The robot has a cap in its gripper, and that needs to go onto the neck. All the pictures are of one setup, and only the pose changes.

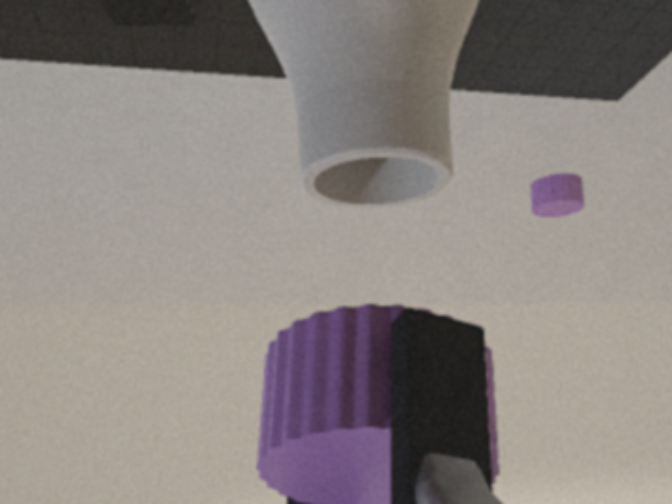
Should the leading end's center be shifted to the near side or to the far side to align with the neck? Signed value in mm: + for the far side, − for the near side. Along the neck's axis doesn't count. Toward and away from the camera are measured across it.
15.8
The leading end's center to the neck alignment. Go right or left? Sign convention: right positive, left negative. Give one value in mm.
1.2
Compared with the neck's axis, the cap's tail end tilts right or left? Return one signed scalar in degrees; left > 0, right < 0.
3
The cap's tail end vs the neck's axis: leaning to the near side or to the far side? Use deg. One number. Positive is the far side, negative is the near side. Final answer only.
-20
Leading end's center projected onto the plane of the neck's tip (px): (366, 142)
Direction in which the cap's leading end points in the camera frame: [0.00, -0.91, 0.42]

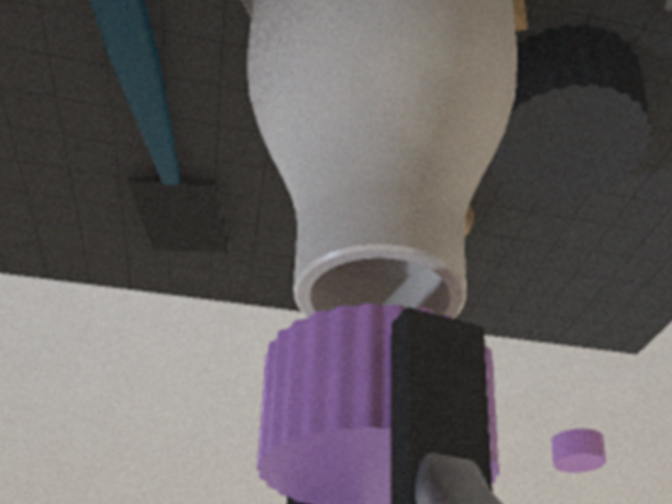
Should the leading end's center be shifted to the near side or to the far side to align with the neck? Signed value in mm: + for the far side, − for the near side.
0.0
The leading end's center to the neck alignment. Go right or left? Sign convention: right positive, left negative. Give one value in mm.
0.0
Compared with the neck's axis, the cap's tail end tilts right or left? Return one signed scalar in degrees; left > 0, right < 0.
0
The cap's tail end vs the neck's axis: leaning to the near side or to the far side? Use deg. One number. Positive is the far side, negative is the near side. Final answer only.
0
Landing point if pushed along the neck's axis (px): (380, 299)
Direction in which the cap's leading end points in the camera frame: [0.00, -0.91, 0.42]
